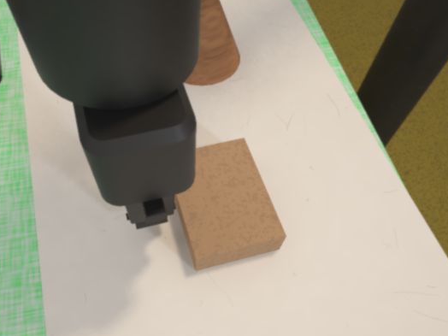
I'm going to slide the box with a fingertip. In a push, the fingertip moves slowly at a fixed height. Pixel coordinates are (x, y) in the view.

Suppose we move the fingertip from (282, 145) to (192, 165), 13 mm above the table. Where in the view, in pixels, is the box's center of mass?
(220, 201)

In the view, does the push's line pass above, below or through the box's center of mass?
Above it

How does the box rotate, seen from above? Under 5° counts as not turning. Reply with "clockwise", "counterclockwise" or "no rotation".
counterclockwise
